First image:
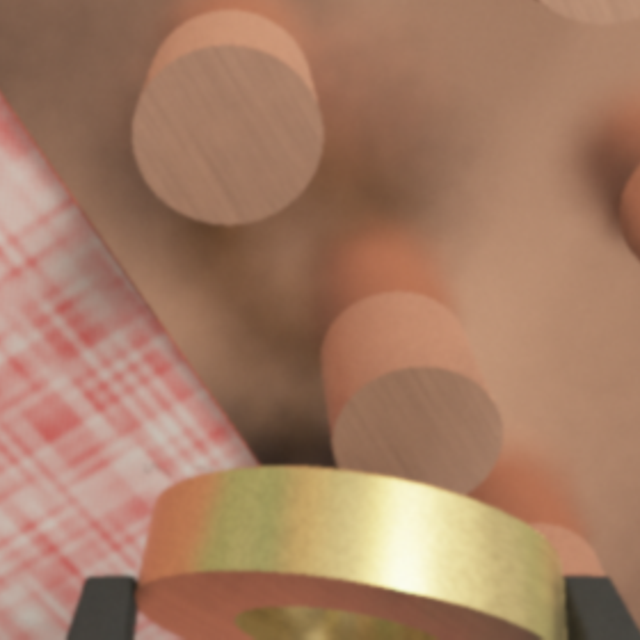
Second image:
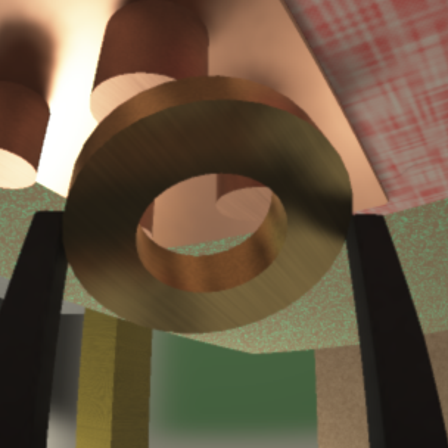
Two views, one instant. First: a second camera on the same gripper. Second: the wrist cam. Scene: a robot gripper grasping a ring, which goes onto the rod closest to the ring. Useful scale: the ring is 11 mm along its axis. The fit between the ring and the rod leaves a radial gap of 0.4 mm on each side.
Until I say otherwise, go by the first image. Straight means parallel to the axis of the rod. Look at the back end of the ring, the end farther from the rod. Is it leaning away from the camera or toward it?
Away
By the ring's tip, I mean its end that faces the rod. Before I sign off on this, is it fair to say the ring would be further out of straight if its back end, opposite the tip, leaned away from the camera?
Yes
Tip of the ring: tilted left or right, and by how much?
Right by 15.4°
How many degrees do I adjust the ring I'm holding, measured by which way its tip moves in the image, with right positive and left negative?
-15.4°
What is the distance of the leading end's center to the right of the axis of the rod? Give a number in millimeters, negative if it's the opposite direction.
-12
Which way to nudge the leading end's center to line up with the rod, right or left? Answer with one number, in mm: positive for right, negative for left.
+12
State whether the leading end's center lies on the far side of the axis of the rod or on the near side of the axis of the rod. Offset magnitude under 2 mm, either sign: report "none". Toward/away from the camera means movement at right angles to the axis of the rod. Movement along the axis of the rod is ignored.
near side
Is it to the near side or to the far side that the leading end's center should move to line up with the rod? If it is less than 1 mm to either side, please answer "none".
far side
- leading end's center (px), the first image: [349, 544]
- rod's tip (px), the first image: [417, 440]
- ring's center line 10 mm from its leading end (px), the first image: [343, 631]
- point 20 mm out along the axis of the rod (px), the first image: [446, 541]
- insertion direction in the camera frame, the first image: [-0.01, -0.30, 0.95]
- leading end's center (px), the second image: [204, 203]
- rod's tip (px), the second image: [147, 111]
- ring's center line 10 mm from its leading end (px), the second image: [212, 236]
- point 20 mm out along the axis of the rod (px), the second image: [138, 196]
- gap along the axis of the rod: 21 mm
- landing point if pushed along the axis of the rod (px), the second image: [206, 113]
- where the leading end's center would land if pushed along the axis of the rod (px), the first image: [333, 438]
